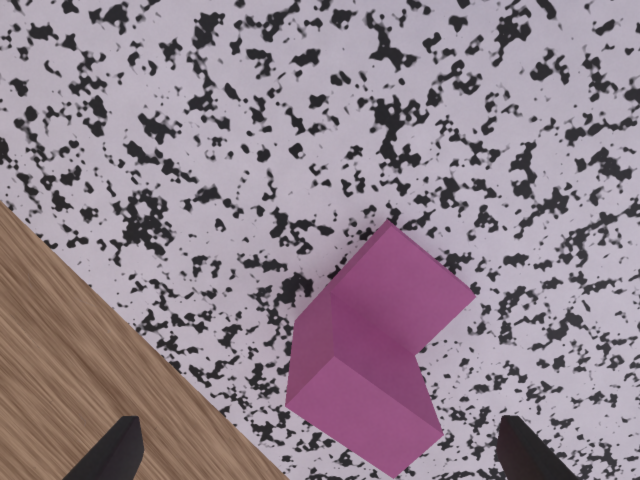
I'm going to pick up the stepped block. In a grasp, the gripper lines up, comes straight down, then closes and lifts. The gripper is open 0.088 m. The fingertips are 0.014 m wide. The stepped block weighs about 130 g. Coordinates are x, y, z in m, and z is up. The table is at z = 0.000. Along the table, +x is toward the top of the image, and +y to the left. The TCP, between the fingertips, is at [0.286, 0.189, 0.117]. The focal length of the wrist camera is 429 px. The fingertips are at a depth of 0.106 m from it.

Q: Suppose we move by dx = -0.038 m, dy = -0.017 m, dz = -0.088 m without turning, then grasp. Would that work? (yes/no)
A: yes

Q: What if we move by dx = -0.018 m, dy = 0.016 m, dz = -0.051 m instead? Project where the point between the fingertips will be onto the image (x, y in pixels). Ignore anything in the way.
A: [277, 368]

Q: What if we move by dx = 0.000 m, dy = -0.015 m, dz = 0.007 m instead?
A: [384, 456]

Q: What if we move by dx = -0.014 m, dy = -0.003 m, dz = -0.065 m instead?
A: [326, 340]
